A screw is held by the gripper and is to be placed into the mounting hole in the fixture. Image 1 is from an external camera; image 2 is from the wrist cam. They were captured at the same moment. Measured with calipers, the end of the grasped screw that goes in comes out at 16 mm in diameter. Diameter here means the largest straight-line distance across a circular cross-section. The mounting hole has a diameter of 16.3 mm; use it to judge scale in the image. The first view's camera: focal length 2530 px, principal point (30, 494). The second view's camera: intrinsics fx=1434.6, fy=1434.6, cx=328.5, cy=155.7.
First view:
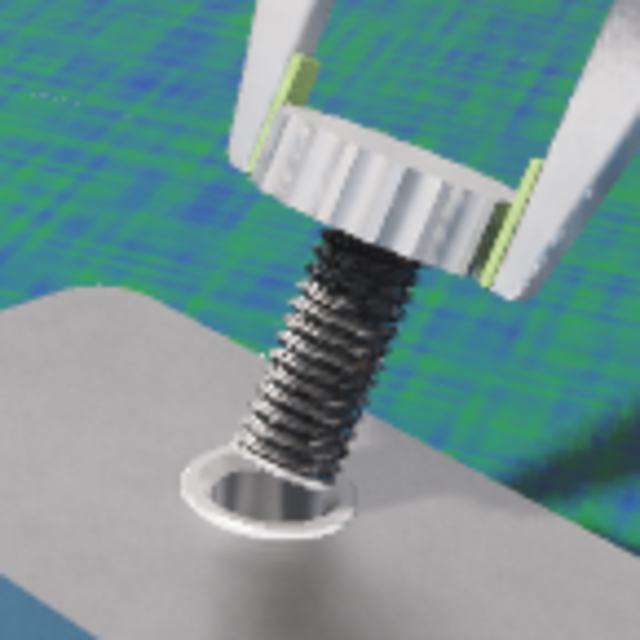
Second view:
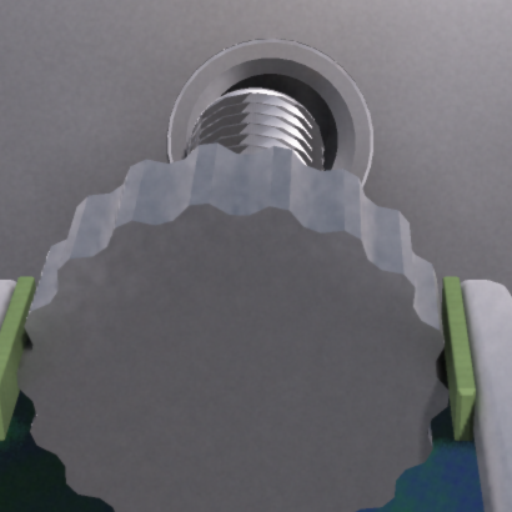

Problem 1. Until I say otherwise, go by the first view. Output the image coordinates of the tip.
(282, 466)

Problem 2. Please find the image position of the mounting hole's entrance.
(270, 485)

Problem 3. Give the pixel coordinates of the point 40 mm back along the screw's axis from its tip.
(394, 199)

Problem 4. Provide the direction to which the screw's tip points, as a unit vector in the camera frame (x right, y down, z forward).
[-0.35, 0.90, 0.25]

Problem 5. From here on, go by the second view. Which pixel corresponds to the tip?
(256, 145)

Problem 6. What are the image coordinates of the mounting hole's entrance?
(270, 142)

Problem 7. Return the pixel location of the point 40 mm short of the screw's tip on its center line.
(237, 347)

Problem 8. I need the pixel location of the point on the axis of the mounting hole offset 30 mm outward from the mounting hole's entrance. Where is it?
(271, 175)

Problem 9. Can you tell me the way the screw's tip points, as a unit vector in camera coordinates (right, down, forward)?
[0.00, -0.48, 0.88]

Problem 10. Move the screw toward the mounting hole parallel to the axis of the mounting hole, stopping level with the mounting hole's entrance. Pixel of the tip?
(257, 141)

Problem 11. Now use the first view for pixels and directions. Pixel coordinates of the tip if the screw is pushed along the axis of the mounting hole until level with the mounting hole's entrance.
(279, 490)

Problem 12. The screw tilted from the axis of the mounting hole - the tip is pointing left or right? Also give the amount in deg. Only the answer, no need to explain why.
left, 14.3°

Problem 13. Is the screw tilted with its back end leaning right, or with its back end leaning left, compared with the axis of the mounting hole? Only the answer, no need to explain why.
right

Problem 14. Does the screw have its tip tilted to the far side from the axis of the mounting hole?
no

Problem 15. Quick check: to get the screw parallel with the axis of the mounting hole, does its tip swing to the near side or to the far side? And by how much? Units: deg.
far side, 16.6°

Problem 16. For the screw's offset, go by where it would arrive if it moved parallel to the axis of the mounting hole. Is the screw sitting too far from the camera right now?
No
